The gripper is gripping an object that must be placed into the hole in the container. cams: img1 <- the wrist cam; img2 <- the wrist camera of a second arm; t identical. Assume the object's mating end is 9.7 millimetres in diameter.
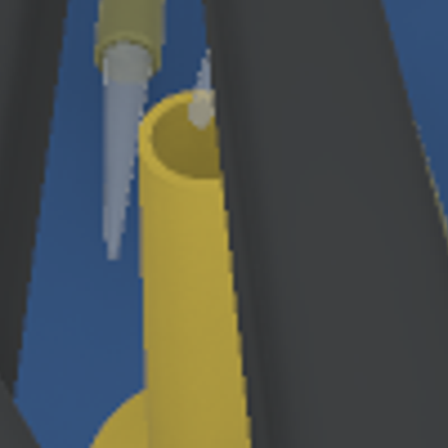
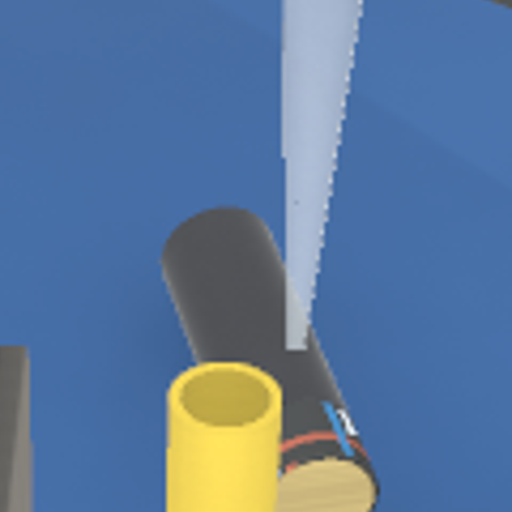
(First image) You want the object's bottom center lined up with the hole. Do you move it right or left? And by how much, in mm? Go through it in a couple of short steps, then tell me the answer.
Bottom at (197, 119), hole at (202, 138)
Gap along the axis ≈ 10.7 mm
Pushed straight in, it lands at (198, 205)
Its miss has a component of 5.3 px left
Scale that way ≈ 10.32 px/mm
Offset = 5.3 / 10.32 = 0.5 mm
=> right, 0.5 mm

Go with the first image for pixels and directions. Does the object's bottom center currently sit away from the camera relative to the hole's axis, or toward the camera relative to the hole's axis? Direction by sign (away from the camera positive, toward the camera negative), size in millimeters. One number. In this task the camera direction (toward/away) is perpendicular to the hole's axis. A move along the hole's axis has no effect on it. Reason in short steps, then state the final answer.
The first image: bottom at (197, 119), hole at (202, 138)
The second image: bottom at (295, 348), hole at (225, 398)
Let g be the gap along the axis, d the offset away from the first image's camera, and s the offset to the right in the first image
s ≈ -0.5 mm
In the first image it looks 1.6 mm out along the axis: 0.7 g + 0.71 d = 1.6
In the second image it looks 7.4 mm across the axis (right is positive): -0.92 d + 0.39 s = 7.4
Solving: g = 10.7 mm, d = -8.3 mm
=> -8.3

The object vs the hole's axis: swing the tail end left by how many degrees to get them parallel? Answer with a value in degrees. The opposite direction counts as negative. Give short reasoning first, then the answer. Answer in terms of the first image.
Bottom at (197, 119)
10 mm back along its center line: (233, 31)
If it were straight, that would be at (196, 34)
The difference has a component of 37.4 px right
At about 11.18 px/mm, that's 37.4 / 11.18 = 3.3 mm
Its tail end leans asin(3.3 / 10) = 19° that way, so its bottom points left
=> 19
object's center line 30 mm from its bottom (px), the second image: (316, 81)
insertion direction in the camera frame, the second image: [0.03, 0.75, 0.66]
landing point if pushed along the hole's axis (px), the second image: (290, 421)
